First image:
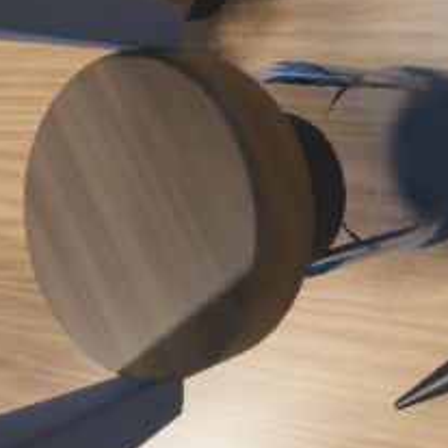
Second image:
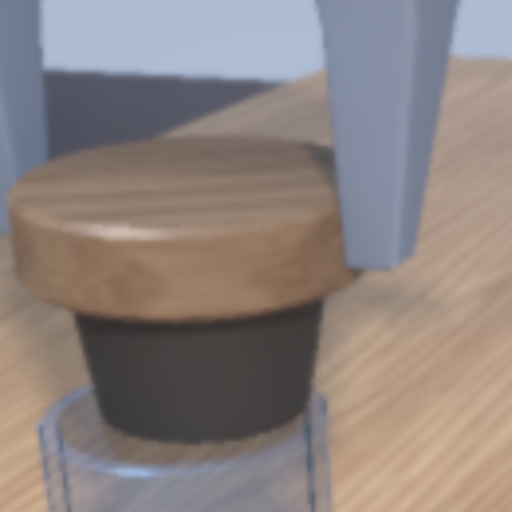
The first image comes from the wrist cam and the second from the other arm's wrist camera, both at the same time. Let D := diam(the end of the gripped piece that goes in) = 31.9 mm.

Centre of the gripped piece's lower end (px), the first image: [279, 191]
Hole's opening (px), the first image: [287, 170]
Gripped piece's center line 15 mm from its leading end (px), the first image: [211, 203]
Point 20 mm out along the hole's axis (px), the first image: [196, 179]
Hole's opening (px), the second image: [183, 412]
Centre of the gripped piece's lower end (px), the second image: [205, 401]
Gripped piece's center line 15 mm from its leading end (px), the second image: [198, 289]
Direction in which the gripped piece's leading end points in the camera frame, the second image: [0.03, 0.92, 0.39]
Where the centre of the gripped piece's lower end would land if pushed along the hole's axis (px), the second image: [206, 416]
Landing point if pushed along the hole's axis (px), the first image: [287, 190]
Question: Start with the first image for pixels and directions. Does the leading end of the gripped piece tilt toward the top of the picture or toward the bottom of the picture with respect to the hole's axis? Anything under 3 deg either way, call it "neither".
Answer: neither
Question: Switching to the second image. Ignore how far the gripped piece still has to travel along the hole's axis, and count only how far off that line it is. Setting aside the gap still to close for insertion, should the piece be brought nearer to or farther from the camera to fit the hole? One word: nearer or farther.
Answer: farther
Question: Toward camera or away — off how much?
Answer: 1.9 mm toward the camera.
